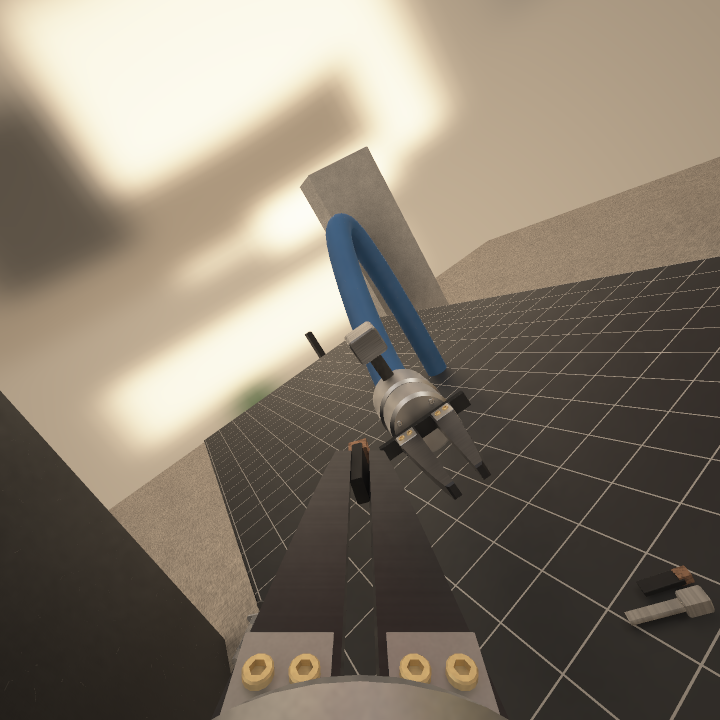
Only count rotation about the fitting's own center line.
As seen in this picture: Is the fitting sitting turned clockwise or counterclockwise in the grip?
counterclockwise
